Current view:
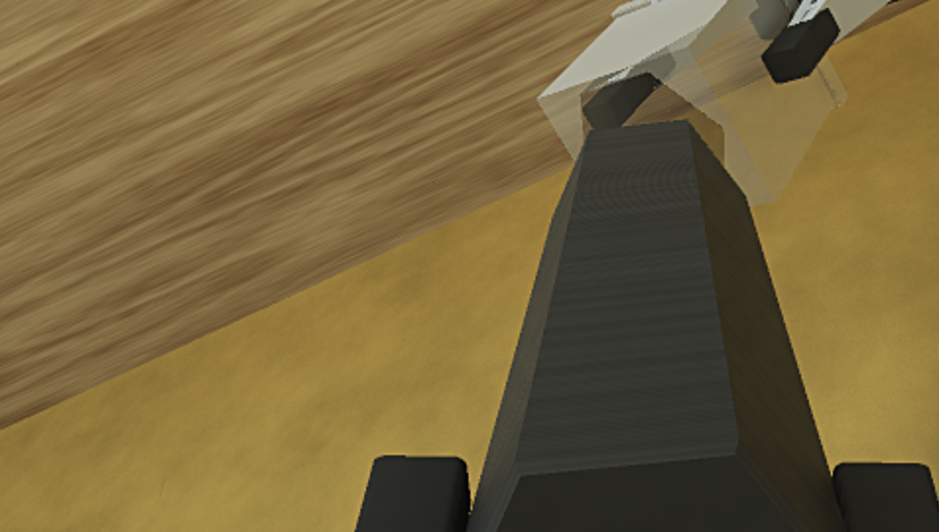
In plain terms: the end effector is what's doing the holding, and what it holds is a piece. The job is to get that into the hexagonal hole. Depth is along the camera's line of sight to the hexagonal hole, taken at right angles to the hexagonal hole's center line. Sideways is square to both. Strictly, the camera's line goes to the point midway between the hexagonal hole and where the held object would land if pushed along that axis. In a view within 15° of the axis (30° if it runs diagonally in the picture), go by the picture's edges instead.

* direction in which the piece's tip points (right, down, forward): [0.04, -0.17, 0.98]
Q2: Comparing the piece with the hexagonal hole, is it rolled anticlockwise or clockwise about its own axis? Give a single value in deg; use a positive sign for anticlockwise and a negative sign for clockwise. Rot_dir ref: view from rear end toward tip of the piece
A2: -20.3
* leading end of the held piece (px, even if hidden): (648, 205)
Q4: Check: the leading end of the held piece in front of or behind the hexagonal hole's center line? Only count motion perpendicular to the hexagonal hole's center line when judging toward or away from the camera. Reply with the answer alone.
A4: in front
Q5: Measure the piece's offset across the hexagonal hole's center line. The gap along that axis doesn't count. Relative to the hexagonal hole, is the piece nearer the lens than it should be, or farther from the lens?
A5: Nearer
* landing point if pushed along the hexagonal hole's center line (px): (699, 136)
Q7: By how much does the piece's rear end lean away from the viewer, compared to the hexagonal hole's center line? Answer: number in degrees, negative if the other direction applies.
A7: -32.2
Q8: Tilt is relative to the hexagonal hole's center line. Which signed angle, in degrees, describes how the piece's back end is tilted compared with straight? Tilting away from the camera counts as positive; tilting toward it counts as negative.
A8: -32.2°
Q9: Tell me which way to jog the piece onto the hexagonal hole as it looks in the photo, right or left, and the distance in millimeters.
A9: Left, 7 millimeters
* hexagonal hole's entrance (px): (651, 148)
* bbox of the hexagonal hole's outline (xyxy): [580, 74, 724, 216]
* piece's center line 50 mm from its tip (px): (648, 297)
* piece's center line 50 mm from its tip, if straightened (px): (524, 372)
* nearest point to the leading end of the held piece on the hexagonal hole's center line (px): (597, 216)
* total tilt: 33.4°
